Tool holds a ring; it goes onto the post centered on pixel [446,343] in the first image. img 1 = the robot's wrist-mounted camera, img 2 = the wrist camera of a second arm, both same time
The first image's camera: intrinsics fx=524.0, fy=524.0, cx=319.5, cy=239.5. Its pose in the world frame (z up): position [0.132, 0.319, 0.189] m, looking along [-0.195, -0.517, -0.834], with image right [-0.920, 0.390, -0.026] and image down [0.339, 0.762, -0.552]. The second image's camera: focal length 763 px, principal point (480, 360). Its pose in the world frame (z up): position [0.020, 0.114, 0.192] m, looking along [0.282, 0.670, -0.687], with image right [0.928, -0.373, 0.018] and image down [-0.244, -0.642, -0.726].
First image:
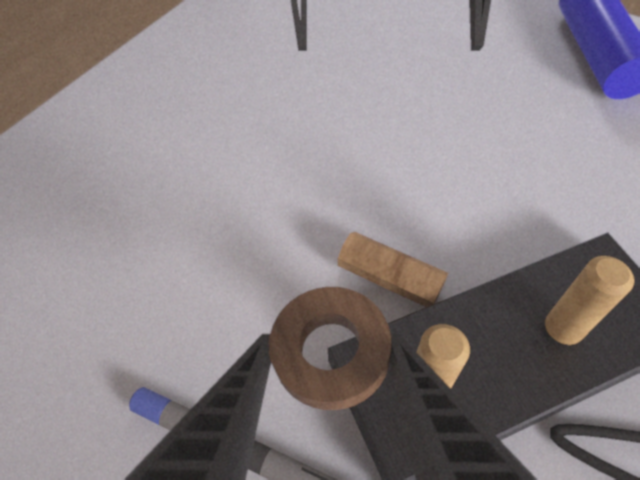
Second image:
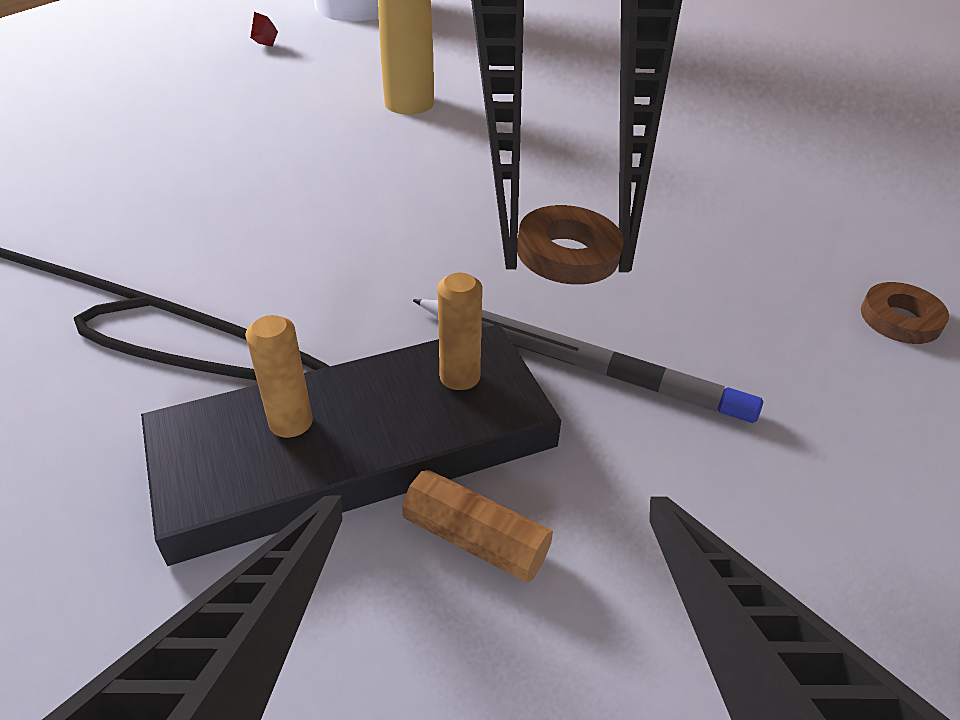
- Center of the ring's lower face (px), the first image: (331, 351)
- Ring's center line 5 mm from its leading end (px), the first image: (329, 343)
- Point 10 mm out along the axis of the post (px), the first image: (453, 328)
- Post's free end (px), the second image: (459, 282)
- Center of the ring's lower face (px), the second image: (567, 253)
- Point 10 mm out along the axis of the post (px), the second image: (459, 254)
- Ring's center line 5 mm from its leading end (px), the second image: (570, 239)
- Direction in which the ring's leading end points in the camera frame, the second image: [-0.08, 0.72, 0.69]
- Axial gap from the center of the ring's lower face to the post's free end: 8 mm
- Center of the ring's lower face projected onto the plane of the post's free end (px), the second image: (564, 274)
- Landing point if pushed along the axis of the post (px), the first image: (331, 362)
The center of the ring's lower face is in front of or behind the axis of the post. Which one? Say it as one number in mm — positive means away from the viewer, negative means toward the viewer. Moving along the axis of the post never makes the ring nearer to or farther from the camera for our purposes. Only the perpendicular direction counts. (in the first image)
-13
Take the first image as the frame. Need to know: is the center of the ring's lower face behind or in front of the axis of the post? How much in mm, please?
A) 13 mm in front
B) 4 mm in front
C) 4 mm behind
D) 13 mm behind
A
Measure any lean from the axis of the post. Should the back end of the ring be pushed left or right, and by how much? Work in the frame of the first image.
Right, 4°
